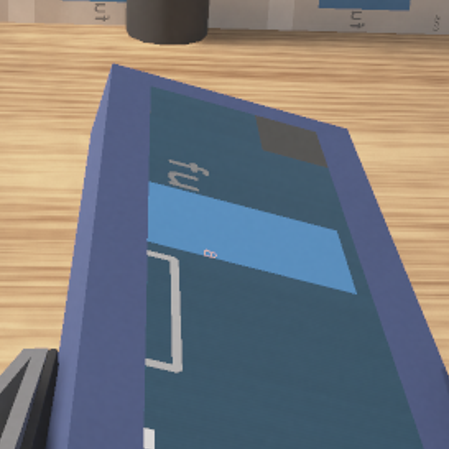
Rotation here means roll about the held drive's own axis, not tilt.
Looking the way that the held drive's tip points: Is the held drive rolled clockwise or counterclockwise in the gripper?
clockwise

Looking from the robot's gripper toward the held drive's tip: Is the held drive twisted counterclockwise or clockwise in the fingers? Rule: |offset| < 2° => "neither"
clockwise

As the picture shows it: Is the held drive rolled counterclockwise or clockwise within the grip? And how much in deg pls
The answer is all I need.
clockwise, 18°

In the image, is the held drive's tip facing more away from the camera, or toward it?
away

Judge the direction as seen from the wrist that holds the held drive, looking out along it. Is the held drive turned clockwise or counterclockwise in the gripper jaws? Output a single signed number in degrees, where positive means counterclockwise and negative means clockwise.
-18
